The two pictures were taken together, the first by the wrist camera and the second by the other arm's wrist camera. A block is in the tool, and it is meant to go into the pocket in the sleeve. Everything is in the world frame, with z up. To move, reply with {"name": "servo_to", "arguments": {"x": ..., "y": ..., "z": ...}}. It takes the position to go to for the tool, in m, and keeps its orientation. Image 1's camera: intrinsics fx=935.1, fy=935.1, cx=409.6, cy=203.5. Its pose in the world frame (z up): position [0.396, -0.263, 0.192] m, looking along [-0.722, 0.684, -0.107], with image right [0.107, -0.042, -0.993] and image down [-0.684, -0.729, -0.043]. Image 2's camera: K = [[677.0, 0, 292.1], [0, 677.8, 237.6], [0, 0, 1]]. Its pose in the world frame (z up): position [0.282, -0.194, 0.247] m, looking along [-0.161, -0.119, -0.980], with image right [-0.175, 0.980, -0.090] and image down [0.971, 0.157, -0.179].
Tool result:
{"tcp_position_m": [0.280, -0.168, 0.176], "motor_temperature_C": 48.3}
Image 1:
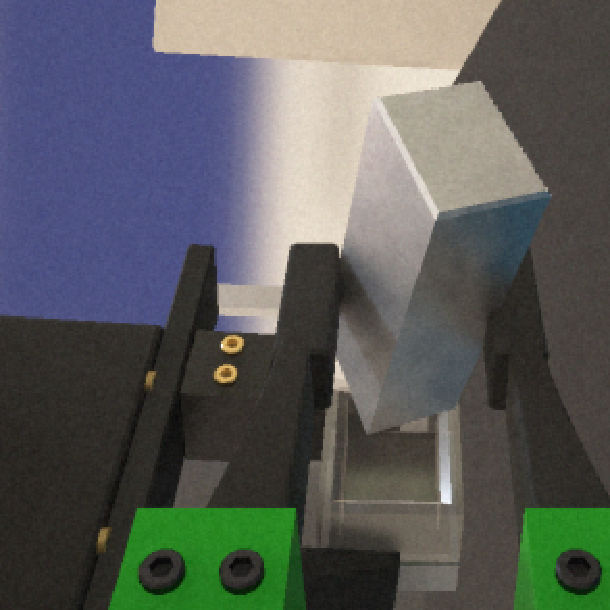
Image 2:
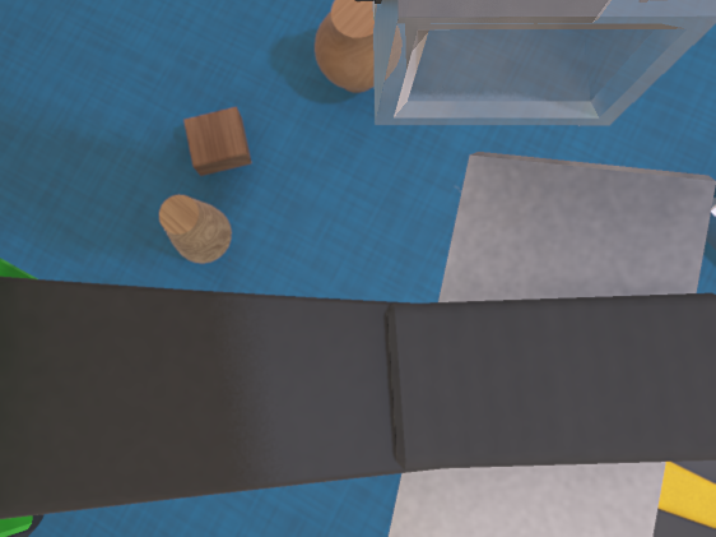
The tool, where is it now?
[0.280, -0.168, 0.176]
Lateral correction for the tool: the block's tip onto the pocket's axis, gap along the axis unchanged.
{"name": "servo_to", "arguments": {"x": 0.281, "y": -0.174, "z": 0.175}}
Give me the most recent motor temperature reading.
48.3 C
